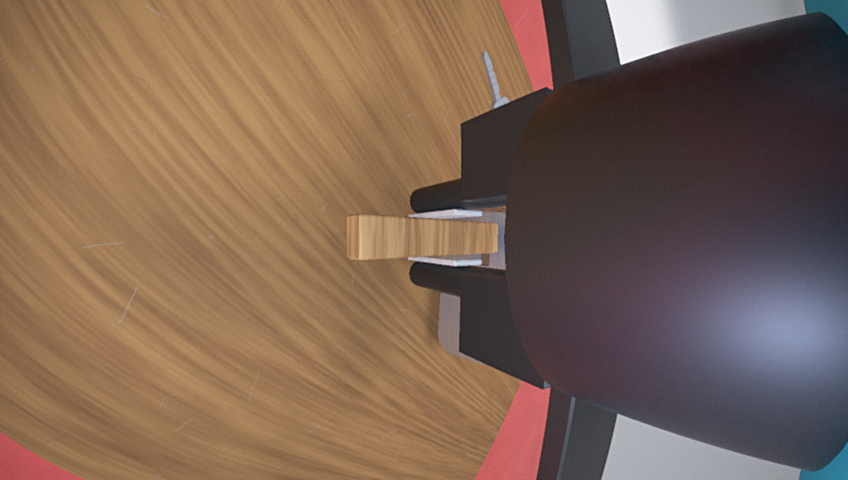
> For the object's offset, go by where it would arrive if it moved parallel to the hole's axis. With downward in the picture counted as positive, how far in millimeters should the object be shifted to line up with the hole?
+5.3 mm
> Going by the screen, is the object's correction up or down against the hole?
The correction is down on the screen.
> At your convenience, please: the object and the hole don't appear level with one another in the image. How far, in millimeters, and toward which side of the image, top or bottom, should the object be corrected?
Toward the bottom, 5.3 mm
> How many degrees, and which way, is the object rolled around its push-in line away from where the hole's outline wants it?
4.5° counterclockwise.
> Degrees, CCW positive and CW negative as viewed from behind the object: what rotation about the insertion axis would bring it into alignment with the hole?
-4.5°
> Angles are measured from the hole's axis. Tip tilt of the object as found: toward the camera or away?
As found, the tip is tilted 2.9° toward the camera.
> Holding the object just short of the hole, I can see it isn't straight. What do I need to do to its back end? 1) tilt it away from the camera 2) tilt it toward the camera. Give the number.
2
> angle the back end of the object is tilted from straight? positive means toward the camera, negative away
-2.9°
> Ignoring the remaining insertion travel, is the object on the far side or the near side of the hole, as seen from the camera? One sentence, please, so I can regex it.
It is on the near side.
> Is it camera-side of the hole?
Yes.
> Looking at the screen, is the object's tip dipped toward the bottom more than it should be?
Yes
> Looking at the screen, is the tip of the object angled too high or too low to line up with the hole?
Too low
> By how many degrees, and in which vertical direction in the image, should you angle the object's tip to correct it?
2.1° up
